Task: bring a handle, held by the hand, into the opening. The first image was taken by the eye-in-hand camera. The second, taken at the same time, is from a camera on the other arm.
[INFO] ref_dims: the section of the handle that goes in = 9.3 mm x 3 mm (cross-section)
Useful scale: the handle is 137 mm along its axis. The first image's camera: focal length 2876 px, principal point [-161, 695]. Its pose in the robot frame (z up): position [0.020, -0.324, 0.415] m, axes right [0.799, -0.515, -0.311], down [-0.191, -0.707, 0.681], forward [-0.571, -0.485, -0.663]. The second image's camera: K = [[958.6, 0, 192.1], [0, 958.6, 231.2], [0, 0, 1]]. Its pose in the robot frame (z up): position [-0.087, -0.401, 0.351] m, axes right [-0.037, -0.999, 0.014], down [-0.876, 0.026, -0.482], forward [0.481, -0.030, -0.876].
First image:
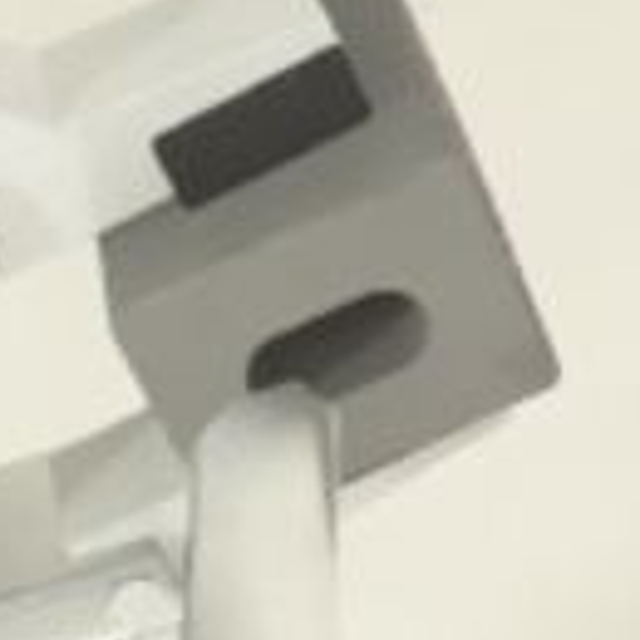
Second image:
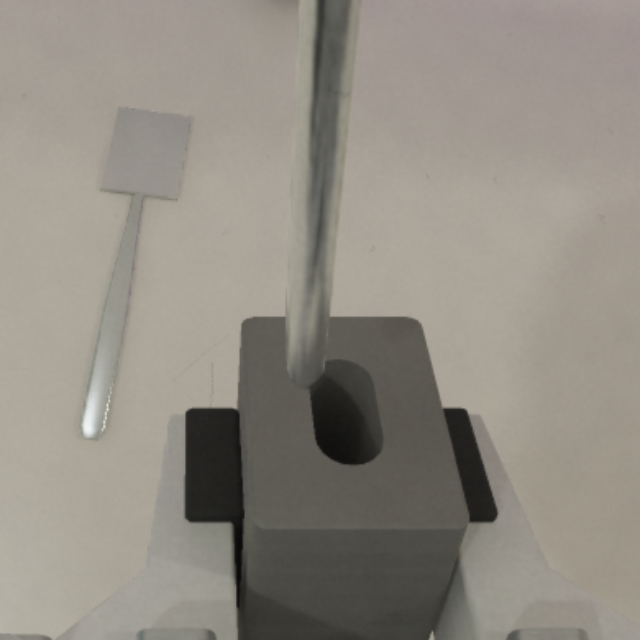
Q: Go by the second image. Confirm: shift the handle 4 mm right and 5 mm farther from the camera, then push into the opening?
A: Not yet. Tilt the handle's tail end 7° farther from the camera, pivoting on its leading end. Roll it 3° counterclockwise, as seen from its tail end. Then make that move, and slide it straight in.
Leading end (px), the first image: [264, 404]
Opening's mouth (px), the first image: [337, 353]
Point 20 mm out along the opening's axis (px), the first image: [379, 509]
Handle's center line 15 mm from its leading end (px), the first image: [261, 531]
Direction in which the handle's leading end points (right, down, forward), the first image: [0.13, -0.58, 0.80]
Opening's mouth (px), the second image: [345, 409]
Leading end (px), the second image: [302, 362]
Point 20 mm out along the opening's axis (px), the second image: [370, 255]
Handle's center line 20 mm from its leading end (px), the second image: [314, 195]
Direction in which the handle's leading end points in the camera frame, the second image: [0.04, 0.68, 0.73]
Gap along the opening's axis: 12 mm
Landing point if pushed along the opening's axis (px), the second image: [292, 446]
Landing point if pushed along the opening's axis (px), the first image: [244, 317]

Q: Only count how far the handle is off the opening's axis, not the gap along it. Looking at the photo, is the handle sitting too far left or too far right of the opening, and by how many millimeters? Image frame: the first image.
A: Too far left, 5 mm
